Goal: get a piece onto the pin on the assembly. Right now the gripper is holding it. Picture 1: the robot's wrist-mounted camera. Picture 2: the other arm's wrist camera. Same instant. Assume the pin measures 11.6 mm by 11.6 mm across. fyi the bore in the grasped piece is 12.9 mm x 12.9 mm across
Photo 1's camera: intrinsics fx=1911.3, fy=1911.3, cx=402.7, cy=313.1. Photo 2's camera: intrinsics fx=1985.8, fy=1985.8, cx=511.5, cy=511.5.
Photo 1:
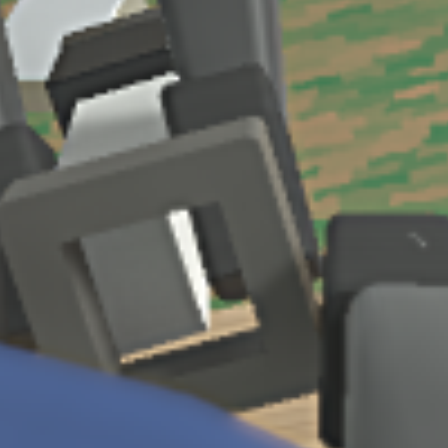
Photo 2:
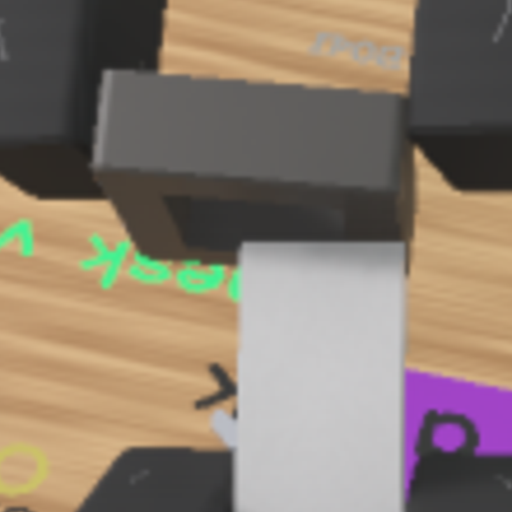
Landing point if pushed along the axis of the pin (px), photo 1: x=173, y=263
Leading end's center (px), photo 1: x=172, y=271
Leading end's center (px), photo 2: x=260, y=229
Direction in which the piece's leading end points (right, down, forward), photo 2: [-0.08, 0.98, -0.17]
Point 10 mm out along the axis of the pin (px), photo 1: x=113, y=323
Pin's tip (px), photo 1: x=119, y=288
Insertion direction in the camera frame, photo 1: [-0.10, -0.29, 0.95]

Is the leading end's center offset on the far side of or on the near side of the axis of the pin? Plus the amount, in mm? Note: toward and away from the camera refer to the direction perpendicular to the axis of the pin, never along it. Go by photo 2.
0 mm
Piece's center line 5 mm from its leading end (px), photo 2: x=267, y=165
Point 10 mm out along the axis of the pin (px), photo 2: x=329, y=136

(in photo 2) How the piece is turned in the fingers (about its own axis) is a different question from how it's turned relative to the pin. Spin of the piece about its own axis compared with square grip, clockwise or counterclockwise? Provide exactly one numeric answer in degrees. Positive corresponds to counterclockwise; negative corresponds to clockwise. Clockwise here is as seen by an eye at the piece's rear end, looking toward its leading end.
17
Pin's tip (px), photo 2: x=327, y=265
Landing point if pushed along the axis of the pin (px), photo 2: x=259, y=261
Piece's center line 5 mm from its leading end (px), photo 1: x=167, y=290

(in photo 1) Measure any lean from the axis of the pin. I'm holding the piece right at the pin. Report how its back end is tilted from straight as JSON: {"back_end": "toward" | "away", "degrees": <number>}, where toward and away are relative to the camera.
{"back_end": "away", "degrees": 2}
